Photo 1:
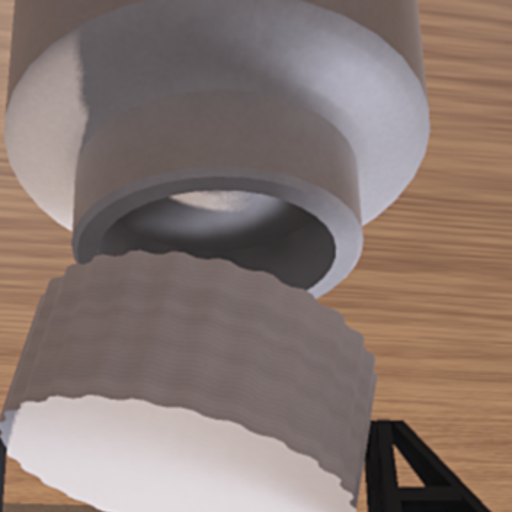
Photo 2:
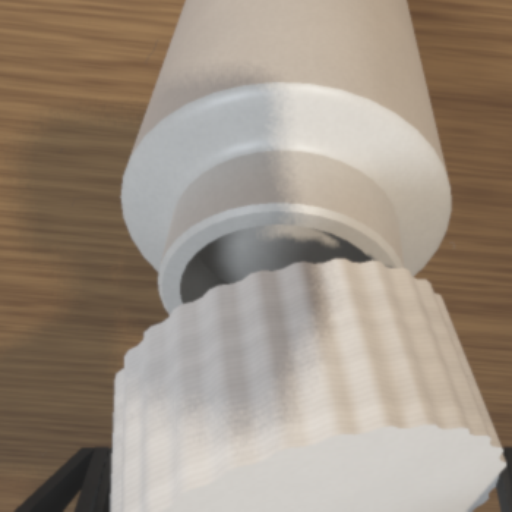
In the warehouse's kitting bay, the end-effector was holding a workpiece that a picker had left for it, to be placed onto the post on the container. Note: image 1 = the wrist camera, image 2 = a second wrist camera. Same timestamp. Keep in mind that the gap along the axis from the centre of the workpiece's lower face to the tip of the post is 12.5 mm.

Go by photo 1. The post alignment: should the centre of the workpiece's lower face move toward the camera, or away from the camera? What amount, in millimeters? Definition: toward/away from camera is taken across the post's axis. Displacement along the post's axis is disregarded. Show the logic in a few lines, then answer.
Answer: Photo 1: leading end at (204, 355), post at (216, 260)
Photo 2: leading end at (288, 364), post at (282, 295)
Let g be the gap along the axis, d the offset away from photo 1's camera, and s the offset to the right in photo 1
s ≈ -1.7 mm
In photo 1 it looks 12.4 mm out along the axis: 0.87 g + 0.5 d = 12.4
In photo 2 it looks 8.4 mm out along the axis: 0.82 g - 0.57 d + 0.05 s = 8.4
Solving: g = 12.5 mm, d = 3.1 mm
So: 3.1 mm toward
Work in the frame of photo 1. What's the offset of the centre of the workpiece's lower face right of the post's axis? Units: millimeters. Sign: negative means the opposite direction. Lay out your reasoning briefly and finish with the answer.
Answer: Leading end at (204, 355), post at (216, 260)
Gap along the axis ≈ 12.5 mm
Pushed straight on, it lands at (204, 271)
Its miss has a component of 12.3 px left
Scale that way ≈ 7.32 px/mm
Offset = 12.3 / 7.32 = 1.7 mm
So: -1.7
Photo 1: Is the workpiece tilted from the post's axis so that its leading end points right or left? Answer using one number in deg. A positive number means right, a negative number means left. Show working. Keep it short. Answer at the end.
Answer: Leading end at (204, 355)
10 mm back along its center line: (188, 422)
If it were straight, that would be at (205, 426)
The difference has a component of 16.8 px left
At about 7.7 px/mm, that's 16.8 / 7.7 = 2.2 mm
Its tail end leans asin(2.2 / 10) = 13° that way, so its leading end points right
So: 13
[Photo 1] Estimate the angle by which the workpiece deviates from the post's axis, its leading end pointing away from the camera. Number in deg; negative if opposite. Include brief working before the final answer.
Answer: Leading end at (204, 355)
10 mm back along its center line: (188, 422)
If it were straight, that would be at (205, 426)
The difference has a component of 2.1 px toward the camera
At about 2.51 px/mm, that's 2.1 / 2.51 = 0.8 mm
Its tail end leans asin(0.8 / 10) = 5° that way, so its leading end points away from the camera
So: 5
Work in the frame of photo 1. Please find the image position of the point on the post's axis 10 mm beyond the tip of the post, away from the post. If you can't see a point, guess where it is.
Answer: (217, 327)
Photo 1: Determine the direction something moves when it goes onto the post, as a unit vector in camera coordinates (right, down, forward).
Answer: [0.00, -0.95, 0.31]
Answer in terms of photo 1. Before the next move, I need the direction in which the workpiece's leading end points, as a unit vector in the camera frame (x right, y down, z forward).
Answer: [0.22, -0.90, 0.37]
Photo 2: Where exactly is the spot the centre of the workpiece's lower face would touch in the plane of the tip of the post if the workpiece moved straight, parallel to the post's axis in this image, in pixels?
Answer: (292, 282)
